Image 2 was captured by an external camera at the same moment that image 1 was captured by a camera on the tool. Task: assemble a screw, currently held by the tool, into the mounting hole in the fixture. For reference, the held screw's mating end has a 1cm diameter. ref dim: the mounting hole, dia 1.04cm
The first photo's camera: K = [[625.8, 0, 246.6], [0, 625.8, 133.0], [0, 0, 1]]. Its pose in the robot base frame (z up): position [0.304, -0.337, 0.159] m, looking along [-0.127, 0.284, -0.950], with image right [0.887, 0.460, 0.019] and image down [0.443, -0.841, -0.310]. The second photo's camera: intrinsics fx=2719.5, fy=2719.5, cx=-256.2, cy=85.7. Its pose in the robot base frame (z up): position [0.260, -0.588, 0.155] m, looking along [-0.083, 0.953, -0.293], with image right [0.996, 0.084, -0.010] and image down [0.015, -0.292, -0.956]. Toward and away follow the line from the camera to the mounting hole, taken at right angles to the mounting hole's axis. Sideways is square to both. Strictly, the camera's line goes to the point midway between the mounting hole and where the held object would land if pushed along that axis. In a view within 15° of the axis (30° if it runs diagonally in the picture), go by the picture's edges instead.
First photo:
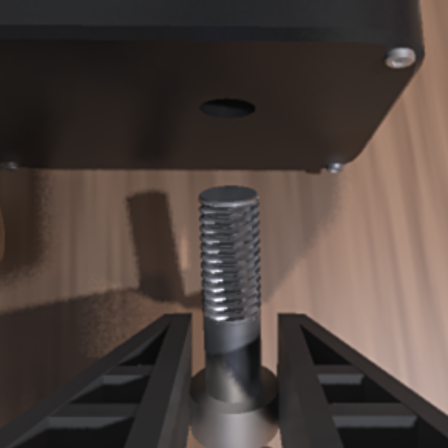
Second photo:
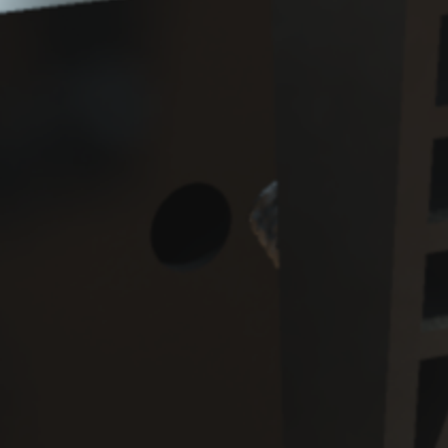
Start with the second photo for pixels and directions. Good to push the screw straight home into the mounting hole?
No. Tilt the screw's tail end 24° toward the top of the picture and 19° to the near side, pivoting on its tip. Shift the screw 7.8 mm toward the bottom of the picture and 4.5 mm to the far side. Then push it straight in.
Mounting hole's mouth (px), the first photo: (227, 108)
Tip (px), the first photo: (228, 193)
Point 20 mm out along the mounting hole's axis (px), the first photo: (226, 217)
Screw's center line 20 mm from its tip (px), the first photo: (231, 308)
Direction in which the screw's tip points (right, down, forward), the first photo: [-0.02, -0.98, -0.20]
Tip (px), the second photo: (288, 198)
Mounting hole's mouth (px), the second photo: (191, 227)
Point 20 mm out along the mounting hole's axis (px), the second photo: (293, 287)
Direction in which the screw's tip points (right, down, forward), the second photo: [-0.37, -0.70, 0.61]
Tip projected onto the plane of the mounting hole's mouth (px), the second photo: (197, 149)
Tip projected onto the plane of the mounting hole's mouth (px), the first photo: (229, 90)
